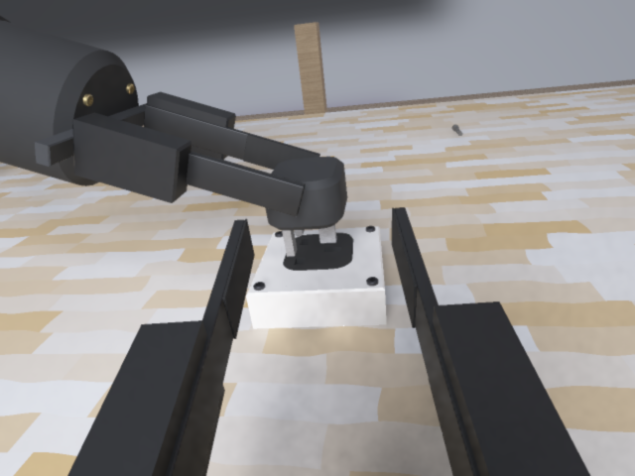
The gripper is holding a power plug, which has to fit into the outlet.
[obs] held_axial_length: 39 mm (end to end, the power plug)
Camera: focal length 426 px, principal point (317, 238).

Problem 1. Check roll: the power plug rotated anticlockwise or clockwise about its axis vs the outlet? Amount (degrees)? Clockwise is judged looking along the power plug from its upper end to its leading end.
3° clockwise
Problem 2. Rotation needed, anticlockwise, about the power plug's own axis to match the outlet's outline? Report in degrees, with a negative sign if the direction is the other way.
3
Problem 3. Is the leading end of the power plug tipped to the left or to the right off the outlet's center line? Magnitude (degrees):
1° right
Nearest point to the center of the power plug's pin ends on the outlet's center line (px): (316, 230)
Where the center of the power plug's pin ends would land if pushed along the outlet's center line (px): (316, 262)
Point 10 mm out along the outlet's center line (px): (317, 233)
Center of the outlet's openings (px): (319, 250)
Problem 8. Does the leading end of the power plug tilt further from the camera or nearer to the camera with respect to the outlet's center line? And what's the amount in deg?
0°
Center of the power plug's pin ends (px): (314, 242)
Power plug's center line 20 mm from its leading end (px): (308, 206)
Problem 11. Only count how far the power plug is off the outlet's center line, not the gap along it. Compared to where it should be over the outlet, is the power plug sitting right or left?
left
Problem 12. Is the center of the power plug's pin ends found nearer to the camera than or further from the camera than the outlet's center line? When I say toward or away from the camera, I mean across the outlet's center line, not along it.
Nearer
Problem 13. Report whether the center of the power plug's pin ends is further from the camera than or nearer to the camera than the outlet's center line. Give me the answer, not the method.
Nearer
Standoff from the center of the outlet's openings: 12 mm
